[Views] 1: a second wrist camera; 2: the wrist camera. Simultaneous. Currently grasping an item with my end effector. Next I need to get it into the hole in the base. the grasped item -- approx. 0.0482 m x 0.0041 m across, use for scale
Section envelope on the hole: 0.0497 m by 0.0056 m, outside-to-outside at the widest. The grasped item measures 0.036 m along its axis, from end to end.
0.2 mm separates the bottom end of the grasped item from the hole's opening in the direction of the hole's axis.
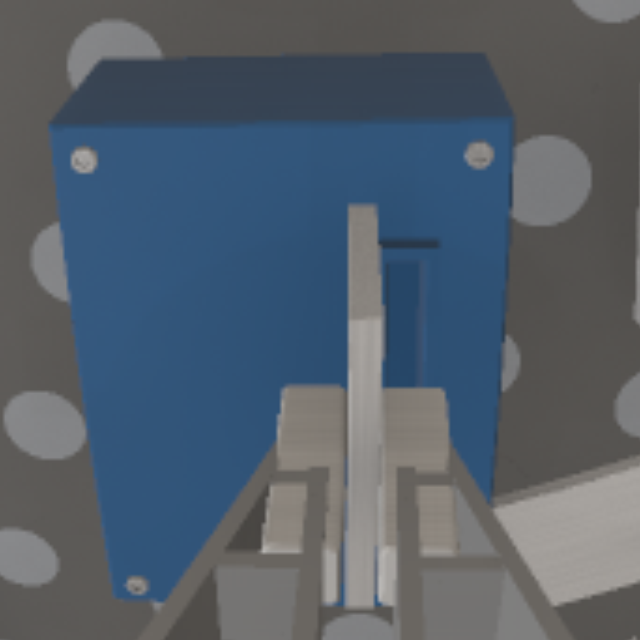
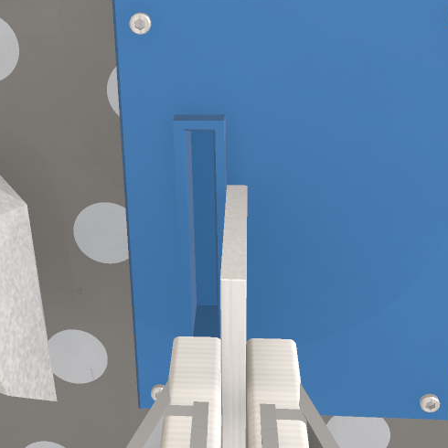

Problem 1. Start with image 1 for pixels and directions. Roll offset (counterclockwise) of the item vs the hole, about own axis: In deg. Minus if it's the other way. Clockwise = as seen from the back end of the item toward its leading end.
-1
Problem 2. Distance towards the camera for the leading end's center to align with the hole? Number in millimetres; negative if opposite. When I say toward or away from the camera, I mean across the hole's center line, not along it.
-11.1
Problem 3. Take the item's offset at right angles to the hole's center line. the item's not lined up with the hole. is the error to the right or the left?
to the left
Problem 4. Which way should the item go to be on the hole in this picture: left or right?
right
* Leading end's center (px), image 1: (361, 342)
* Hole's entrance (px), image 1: (404, 397)
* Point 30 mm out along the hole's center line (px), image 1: (413, 513)
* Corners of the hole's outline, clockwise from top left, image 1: (389, 262), (425, 261), (417, 512), (385, 513)
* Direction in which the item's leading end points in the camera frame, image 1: [0.06, -0.28, 0.96]
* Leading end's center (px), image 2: (236, 287)
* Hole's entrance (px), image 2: (202, 242)
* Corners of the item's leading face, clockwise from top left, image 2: (226, 184), (247, 184), (246, 381), (227, 380)
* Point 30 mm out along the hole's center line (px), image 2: (191, 327)
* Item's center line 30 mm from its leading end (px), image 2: (234, 381)
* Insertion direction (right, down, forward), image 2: [0.10, -0.33, 0.94]
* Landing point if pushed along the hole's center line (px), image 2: (236, 287)
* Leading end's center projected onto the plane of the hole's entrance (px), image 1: (361, 342)
